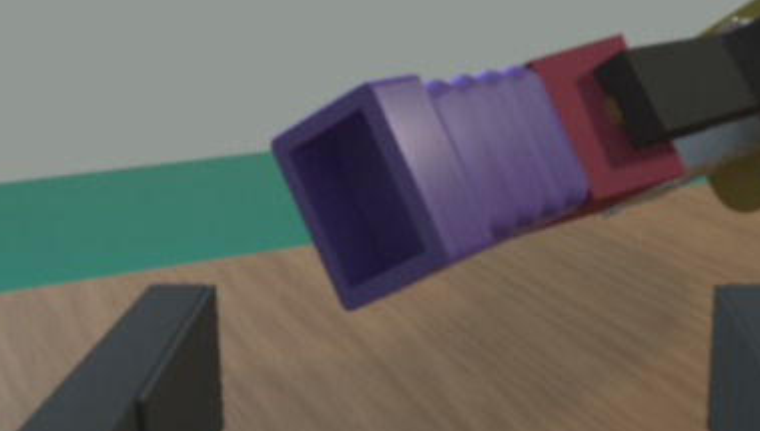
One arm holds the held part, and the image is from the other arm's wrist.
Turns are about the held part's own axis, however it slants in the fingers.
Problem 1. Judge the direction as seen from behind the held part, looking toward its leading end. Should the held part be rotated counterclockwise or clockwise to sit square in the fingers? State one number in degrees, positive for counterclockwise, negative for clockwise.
-4
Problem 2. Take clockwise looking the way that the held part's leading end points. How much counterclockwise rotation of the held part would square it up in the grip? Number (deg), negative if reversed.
-4
